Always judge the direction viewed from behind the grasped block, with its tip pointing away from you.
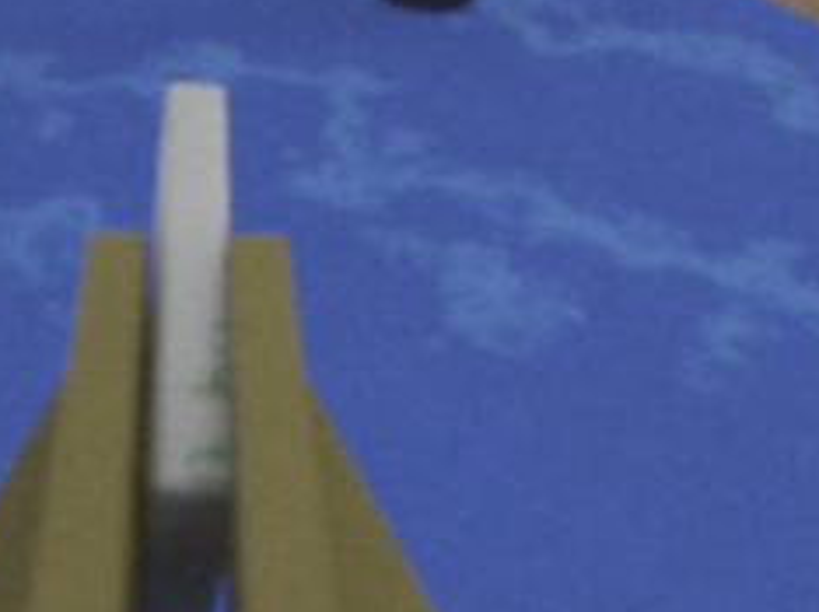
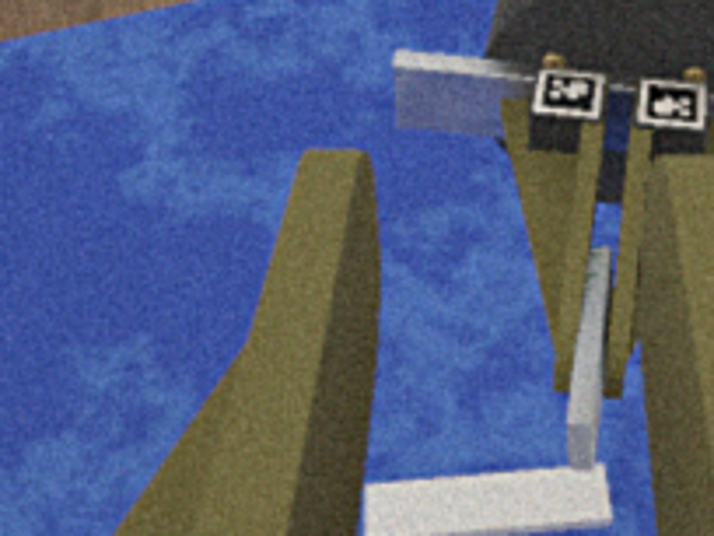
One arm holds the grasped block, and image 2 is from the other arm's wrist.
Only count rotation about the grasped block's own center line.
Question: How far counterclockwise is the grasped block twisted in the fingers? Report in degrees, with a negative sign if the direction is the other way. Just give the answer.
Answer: -5
